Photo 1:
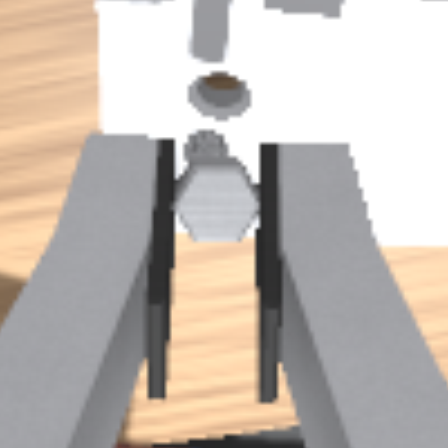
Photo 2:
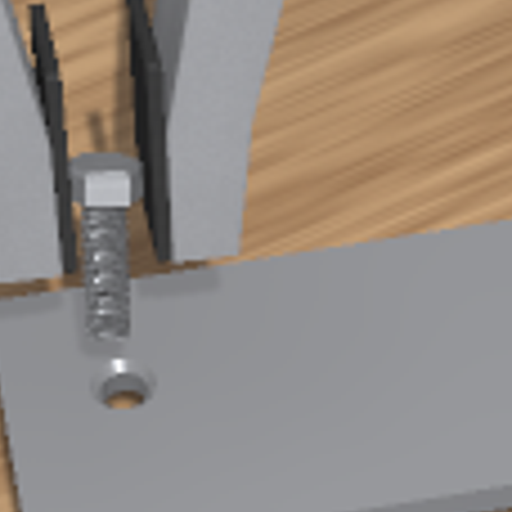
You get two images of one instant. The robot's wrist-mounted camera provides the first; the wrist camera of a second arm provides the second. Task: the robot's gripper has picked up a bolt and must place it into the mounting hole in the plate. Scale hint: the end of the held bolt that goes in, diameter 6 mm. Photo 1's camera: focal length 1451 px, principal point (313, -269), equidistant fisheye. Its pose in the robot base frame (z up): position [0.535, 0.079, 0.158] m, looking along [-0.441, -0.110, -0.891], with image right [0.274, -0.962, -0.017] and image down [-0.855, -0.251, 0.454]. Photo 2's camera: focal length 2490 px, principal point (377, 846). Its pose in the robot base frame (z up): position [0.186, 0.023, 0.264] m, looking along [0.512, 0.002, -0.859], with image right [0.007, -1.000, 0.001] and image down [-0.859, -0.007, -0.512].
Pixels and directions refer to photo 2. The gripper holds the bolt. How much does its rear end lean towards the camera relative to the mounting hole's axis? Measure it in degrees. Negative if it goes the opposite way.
-27

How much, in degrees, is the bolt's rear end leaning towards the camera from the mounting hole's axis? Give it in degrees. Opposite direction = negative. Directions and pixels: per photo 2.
-27

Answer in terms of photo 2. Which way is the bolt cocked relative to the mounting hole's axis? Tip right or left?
left

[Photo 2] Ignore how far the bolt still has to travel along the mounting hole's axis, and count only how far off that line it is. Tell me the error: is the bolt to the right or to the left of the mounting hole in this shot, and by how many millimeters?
To the left, 1.1 millimeters

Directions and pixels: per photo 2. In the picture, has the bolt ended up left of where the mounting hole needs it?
Yes
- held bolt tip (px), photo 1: (206, 149)
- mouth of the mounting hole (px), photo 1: (220, 96)
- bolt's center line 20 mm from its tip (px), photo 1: (216, 199)
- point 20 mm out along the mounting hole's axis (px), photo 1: (209, 203)
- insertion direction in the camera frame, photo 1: [0.02, -0.45, 0.89]
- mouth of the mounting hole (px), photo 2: (123, 384)
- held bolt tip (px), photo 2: (108, 334)
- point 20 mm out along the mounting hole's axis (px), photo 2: (109, 277)
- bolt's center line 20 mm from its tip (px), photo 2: (102, 180)
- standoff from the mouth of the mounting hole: 0.0101 m
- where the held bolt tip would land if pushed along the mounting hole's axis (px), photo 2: (115, 387)
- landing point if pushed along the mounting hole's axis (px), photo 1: (212, 97)

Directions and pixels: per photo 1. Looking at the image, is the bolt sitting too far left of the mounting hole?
Yes

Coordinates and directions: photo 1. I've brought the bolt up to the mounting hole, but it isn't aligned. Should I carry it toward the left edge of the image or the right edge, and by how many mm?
The right edge, 1.1 mm

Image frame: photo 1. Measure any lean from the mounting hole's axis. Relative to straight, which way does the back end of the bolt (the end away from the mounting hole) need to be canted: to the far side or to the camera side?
Far side

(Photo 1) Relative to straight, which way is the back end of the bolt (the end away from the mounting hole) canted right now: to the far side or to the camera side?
Camera side
